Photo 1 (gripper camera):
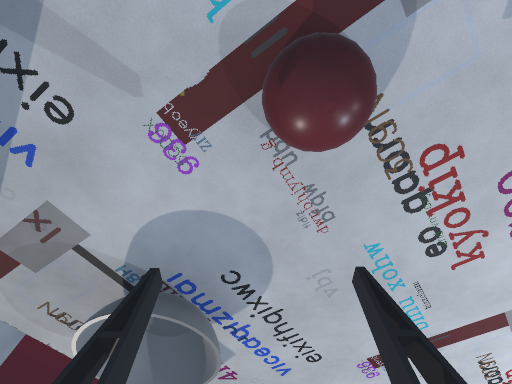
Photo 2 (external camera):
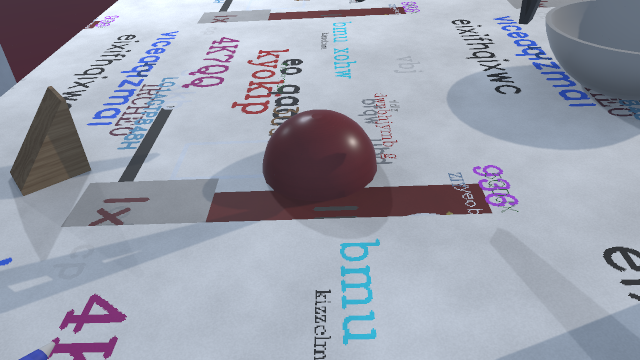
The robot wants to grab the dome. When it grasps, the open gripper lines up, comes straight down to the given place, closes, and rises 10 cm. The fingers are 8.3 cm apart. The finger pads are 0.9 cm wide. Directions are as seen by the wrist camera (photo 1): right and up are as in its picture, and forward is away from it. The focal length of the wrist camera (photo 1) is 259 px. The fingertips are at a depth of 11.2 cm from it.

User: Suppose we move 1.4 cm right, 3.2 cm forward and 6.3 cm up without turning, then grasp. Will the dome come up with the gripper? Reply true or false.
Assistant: false
